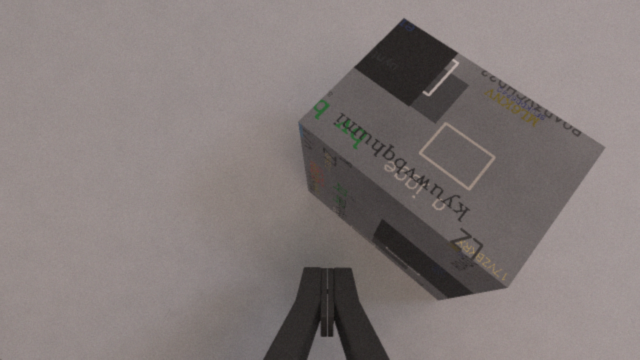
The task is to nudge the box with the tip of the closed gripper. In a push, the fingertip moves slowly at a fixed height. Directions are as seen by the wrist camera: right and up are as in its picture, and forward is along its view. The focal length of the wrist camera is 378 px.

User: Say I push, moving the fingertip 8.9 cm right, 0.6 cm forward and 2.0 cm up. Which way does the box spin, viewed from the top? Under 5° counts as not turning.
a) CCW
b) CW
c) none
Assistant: a

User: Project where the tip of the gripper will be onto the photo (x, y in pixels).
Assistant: (519, 230)

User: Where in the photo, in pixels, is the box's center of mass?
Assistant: (422, 173)

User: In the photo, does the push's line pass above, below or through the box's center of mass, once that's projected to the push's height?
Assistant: Below it
